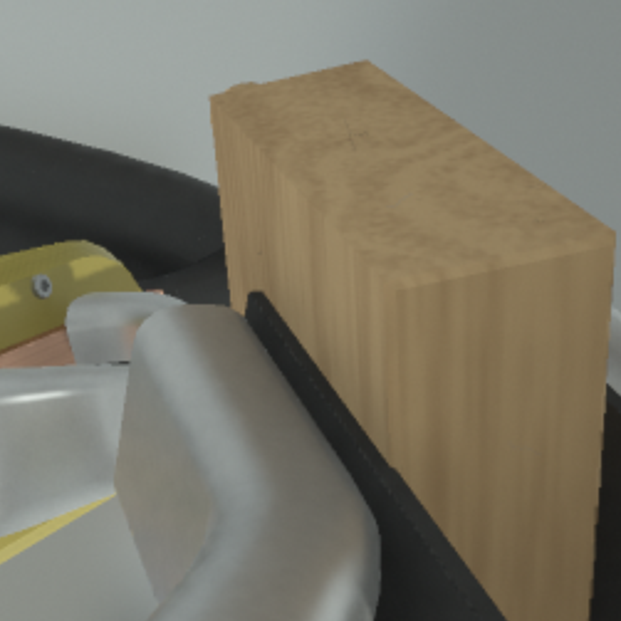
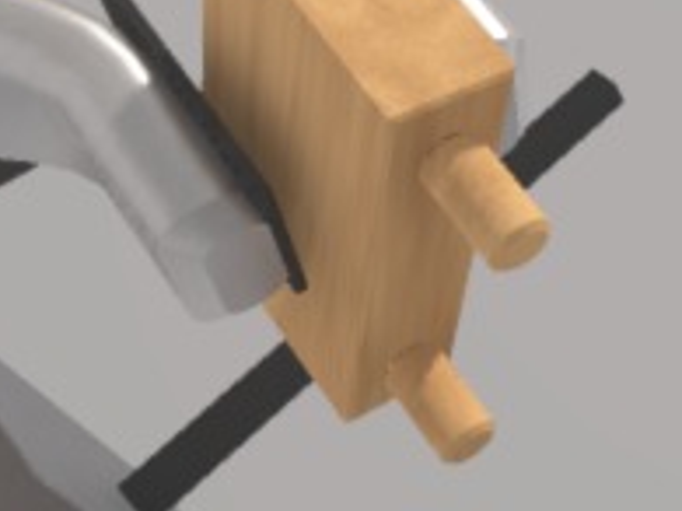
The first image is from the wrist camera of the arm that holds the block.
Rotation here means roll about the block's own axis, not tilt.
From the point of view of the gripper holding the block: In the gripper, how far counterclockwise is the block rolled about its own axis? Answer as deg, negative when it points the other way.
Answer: 14
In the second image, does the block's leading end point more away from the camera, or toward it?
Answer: toward
